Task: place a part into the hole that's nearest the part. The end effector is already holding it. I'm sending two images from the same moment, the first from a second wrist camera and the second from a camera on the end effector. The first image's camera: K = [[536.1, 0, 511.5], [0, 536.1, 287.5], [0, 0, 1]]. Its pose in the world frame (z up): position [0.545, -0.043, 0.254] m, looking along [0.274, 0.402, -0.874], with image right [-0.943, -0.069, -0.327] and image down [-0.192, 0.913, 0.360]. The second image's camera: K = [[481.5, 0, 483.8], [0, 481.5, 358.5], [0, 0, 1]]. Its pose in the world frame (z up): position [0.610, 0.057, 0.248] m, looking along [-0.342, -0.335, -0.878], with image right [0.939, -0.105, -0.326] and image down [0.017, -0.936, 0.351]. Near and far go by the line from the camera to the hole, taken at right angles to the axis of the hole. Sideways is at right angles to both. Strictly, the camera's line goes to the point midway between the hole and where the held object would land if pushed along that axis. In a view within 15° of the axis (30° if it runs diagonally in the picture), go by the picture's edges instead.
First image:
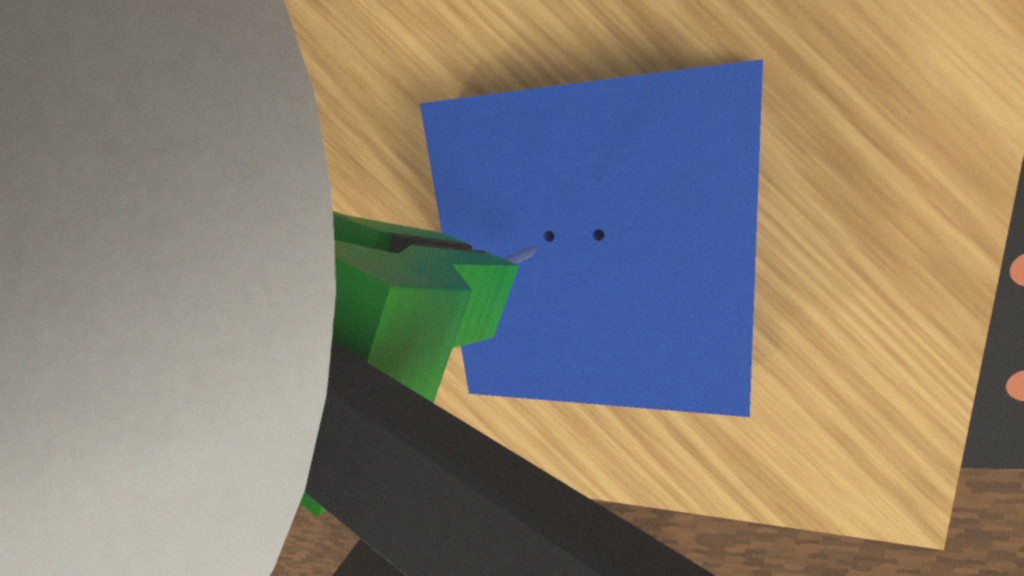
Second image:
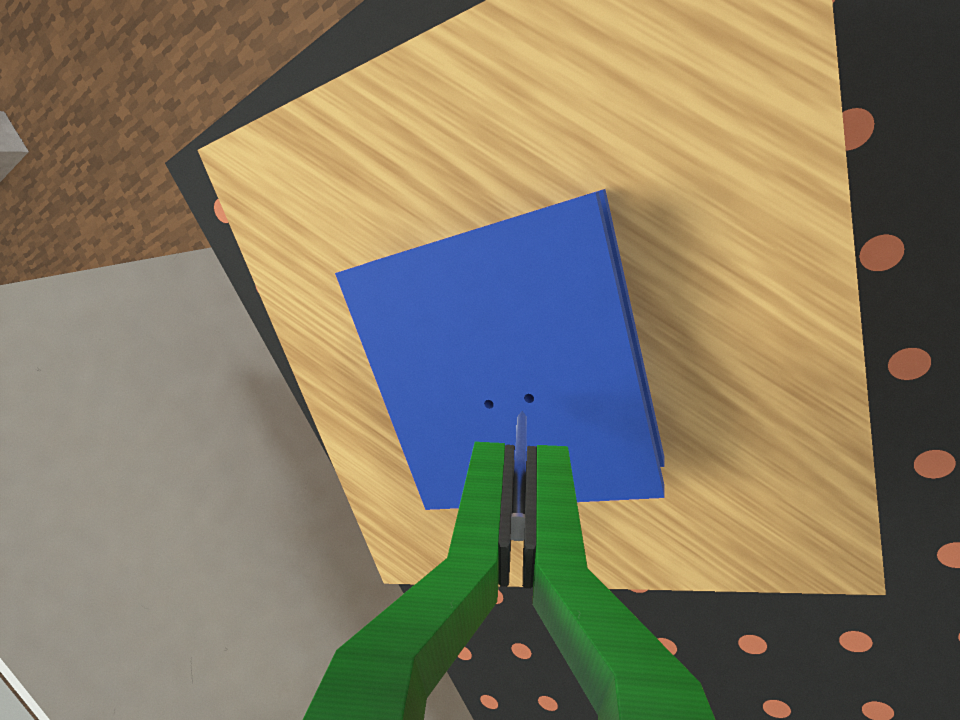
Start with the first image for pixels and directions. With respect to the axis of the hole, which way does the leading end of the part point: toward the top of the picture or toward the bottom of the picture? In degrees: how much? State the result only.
2° down
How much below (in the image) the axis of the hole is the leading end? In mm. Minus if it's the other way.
0.3
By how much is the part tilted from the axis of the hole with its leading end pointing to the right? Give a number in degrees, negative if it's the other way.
14
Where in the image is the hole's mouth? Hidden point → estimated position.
(548, 236)
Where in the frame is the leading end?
(537, 247)
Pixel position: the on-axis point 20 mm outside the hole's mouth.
(524, 261)
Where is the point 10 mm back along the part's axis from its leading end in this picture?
(514, 258)
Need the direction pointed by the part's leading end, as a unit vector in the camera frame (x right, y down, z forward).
[0.54, -0.29, 0.79]
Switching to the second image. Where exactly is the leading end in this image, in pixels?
(522, 411)
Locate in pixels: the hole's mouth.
(529, 398)
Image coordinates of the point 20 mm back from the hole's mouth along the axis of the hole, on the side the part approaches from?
(509, 432)
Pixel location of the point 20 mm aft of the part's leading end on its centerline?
(520, 451)
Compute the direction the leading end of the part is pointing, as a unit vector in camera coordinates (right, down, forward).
[0.09, -0.36, 0.93]
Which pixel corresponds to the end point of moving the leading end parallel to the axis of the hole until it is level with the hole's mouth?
(530, 397)
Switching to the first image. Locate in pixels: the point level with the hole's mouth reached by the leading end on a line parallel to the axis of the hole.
(547, 237)
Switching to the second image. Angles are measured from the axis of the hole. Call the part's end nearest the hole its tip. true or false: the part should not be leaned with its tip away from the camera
true
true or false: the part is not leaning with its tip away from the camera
false
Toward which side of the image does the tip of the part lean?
Left
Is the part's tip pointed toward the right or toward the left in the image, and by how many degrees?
Toward the left, 12°
